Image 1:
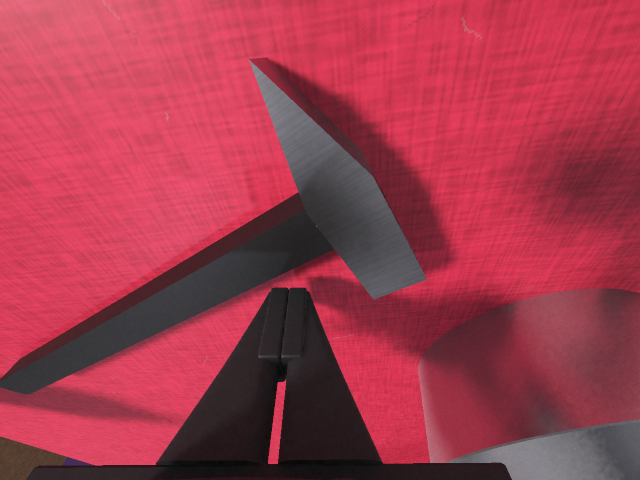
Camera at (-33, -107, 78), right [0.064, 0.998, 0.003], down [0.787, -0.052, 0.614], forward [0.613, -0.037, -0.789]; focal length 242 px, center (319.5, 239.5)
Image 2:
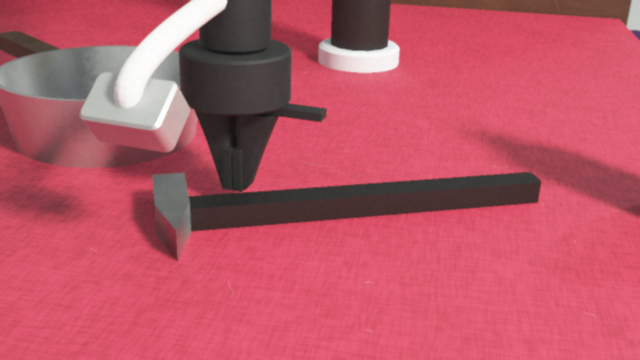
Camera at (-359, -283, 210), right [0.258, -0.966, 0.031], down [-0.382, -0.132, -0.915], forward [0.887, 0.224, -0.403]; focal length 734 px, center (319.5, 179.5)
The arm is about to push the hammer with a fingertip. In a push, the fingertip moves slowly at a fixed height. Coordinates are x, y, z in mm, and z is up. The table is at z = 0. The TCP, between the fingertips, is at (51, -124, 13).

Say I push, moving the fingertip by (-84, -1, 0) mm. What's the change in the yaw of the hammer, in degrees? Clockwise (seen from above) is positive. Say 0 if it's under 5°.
65
